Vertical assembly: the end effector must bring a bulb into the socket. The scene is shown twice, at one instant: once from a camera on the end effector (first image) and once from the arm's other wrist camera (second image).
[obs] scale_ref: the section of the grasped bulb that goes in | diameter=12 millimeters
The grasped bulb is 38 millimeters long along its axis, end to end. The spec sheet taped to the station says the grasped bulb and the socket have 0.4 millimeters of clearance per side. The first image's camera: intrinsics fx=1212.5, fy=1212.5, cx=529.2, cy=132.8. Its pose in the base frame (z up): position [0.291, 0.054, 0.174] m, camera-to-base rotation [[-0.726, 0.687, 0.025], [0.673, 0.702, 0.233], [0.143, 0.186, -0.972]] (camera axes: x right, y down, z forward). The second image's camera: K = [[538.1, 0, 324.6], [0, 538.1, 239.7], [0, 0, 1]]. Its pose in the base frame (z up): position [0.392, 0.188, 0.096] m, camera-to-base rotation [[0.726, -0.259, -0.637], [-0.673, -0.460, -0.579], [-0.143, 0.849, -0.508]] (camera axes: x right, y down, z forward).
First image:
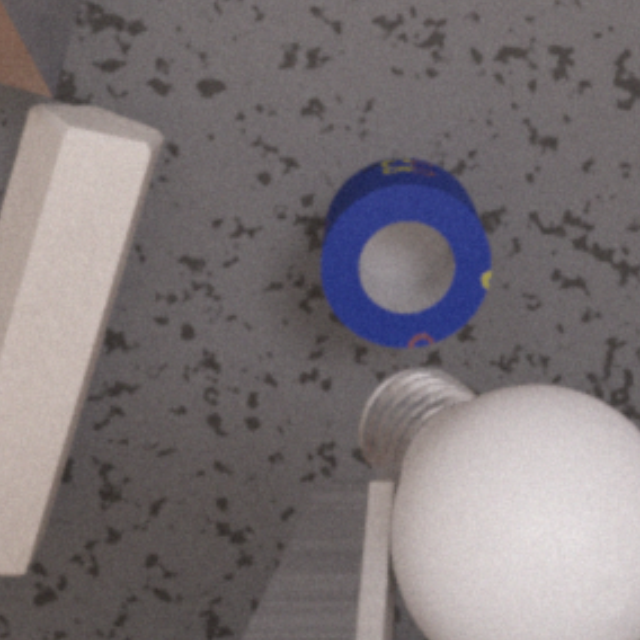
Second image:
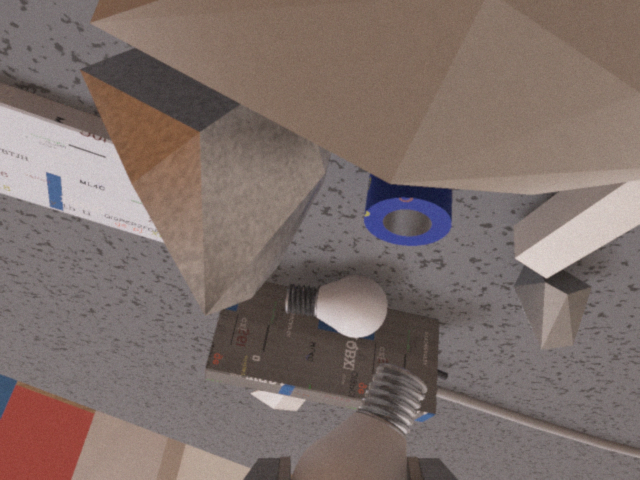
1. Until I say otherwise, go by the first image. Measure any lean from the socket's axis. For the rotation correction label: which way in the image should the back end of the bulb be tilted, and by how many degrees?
Left, 20°

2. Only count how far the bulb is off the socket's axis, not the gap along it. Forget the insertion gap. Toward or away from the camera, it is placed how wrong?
Too far away from the camera

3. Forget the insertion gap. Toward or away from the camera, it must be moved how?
Toward the camera

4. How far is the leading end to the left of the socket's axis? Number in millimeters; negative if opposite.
2

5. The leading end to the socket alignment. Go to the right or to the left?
right
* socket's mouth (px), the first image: (407, 267)
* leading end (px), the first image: (411, 421)
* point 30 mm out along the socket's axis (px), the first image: (419, 348)
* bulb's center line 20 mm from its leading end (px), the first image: (501, 500)
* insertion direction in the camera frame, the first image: [-0.14, -0.19, 0.97]
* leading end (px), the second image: (403, 376)
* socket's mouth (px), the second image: (407, 223)
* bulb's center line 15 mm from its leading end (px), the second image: (373, 441)
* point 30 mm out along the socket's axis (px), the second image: (398, 330)
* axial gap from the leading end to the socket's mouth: 42 mm
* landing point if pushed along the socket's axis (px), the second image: (414, 217)
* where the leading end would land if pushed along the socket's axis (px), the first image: (396, 291)

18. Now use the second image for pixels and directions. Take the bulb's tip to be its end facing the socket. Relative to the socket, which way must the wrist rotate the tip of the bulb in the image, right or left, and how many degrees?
Left, 20 degrees

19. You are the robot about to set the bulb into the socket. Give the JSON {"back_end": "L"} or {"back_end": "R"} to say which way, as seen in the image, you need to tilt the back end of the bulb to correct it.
{"back_end": "R"}
